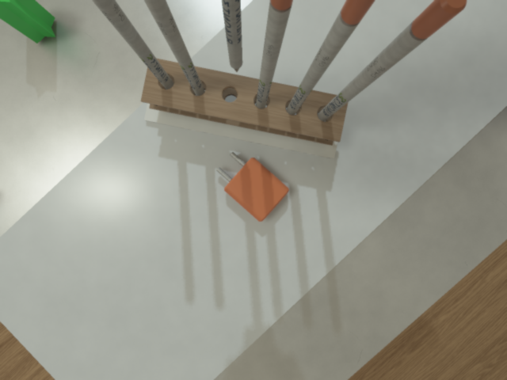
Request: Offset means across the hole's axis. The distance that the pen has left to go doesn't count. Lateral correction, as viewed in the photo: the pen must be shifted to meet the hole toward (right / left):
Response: Left
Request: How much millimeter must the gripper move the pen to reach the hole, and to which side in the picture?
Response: 7.3 mm to the left
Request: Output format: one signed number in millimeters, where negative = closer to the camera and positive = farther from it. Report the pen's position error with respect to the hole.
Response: 5.1
